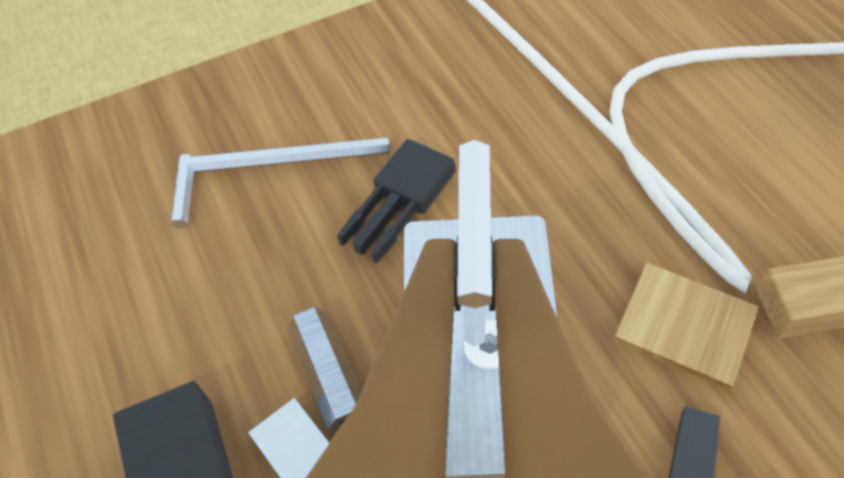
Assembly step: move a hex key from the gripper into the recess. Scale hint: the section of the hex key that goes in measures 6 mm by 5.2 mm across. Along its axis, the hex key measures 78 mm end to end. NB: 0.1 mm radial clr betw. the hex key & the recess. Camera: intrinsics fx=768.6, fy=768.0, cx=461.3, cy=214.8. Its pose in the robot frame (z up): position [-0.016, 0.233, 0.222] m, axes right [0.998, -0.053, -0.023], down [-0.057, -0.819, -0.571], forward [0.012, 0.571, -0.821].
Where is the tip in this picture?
(474, 336)

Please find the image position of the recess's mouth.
(489, 342)

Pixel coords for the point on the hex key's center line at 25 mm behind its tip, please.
(474, 292)

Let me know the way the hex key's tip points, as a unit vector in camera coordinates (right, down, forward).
[0.02, 0.54, 0.84]

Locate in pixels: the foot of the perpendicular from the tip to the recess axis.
(489, 335)

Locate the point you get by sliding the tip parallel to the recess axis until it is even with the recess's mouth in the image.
(475, 343)

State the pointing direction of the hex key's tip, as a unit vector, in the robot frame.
[-0.01, 0.04, -1.00]

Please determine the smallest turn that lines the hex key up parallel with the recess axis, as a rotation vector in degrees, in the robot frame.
[-2, 0, 0]

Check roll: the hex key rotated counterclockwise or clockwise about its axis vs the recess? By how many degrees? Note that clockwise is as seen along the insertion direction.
3 degrees clockwise

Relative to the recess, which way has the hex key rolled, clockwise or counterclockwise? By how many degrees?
3 degrees clockwise

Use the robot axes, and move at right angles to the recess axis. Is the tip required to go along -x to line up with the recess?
no

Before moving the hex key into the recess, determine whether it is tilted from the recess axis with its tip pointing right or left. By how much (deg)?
0 degrees

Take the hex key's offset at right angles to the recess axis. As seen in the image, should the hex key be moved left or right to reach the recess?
Right

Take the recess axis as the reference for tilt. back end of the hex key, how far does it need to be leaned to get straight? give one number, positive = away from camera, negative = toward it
+2°

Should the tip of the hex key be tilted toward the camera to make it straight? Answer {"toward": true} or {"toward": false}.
{"toward": true}

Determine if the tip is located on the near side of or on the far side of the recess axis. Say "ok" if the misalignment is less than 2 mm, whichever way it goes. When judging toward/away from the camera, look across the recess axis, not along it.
ok

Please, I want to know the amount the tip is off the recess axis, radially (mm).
3.8
